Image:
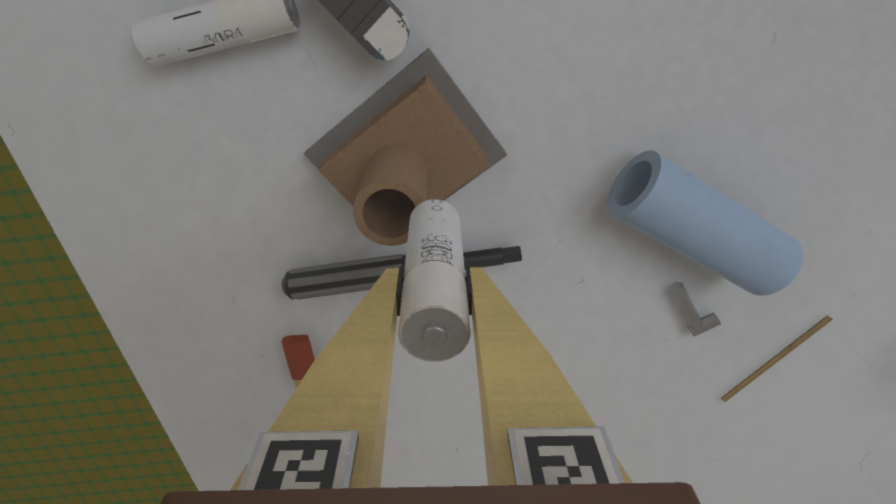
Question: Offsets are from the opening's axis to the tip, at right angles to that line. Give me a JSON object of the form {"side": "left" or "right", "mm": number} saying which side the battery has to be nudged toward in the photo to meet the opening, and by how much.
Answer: {"side": "left", "mm": 16.9}
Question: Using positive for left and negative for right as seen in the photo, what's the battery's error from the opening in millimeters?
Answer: -16.9 mm
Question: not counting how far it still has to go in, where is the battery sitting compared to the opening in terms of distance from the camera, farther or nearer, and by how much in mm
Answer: nearer, 2.3 mm
